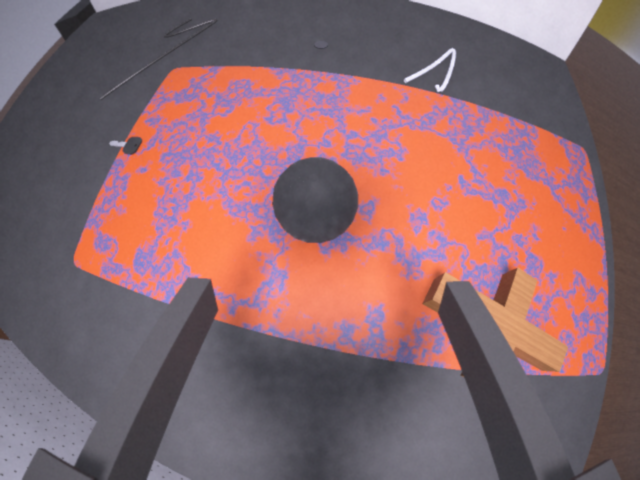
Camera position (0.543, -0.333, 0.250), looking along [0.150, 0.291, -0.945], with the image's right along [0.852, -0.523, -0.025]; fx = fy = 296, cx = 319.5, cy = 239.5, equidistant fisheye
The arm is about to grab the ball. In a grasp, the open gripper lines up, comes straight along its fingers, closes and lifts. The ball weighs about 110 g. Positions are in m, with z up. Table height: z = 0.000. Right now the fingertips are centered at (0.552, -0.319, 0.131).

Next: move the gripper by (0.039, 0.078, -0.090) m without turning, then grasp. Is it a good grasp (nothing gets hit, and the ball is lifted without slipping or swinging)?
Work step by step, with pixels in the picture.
Open fingertips: (258, 202) and (377, 203)
Their height above the table: 0.041 m
Way in: clear.
The fingers overlap it by 0.027 m from their tips.
Width at the pads: 0.066 m
Once gripped, the pads press on it about 15° from head-on.
Weight: about 110 g
Center of mass: (315, 200)
The pads can hold that.
Answer: Yes.
